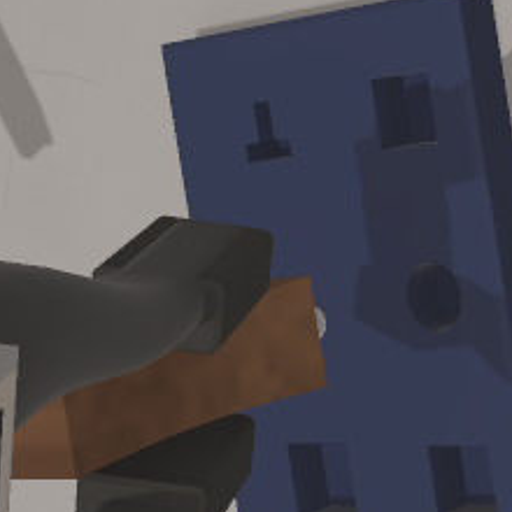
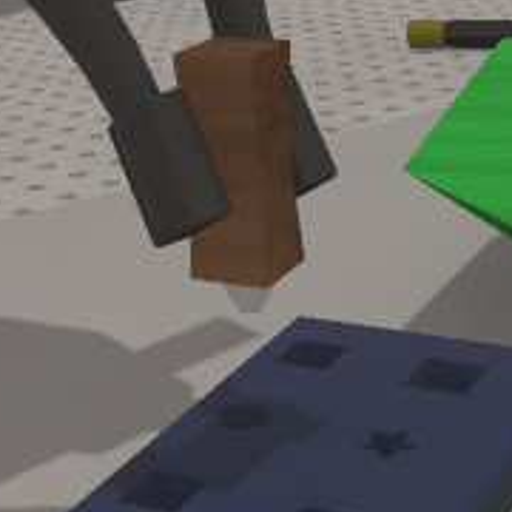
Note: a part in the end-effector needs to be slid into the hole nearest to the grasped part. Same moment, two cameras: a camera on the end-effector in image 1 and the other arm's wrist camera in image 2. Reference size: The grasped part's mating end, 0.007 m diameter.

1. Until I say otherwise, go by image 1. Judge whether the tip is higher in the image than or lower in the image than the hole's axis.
higher
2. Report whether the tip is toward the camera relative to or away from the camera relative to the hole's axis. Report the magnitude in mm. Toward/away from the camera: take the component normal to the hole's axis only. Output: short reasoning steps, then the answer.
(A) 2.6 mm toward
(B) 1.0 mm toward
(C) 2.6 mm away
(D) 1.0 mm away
Image 1: tip at x=314, y=322, hole at x=433, y=297
Image 2: tip at x=251, y=308, hole at x=245, y=416
Let g be the gap along the axis, d the offset away from image 1's camera, and s the offset downward in image 1
s ≈ -1.4 mm
In image 1 it looks 12.6 mm out along the axis: 0.65 g + 0.76 d = 12.6
In image 2 it looks 13.8 mm out along the axis: 0.9 g - 0.15 d + 0.41 s = 13.8
Solving: g = 16.4 mm, d = 2.6 mm
Answer: C
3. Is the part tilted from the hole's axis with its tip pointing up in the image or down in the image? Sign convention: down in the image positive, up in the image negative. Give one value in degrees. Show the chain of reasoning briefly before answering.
Tip at x=314, y=322
30 mm back along its center line: x=81, y=394
If it were straight, that would be at x=81, y=394
The difference has a component of 0.0 px down in the image
At about 11.26 px/mm, that's 0.0 / 11.26 = 0.0 mm
Its tail end leans asin(0.0 / 30) = 0° that way
Answer: 0
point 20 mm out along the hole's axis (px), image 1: x=311, y=336
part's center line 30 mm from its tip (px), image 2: x=235, y=93
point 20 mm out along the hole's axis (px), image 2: x=234, y=278
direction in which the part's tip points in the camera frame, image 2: [0.07, 0.99, 0.14]
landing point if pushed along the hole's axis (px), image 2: x=259, y=422
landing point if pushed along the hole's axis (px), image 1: x=413, y=291
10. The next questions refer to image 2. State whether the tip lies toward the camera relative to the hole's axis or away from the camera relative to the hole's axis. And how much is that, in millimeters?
toward, 2.2 mm
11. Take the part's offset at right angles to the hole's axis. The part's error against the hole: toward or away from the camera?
Toward
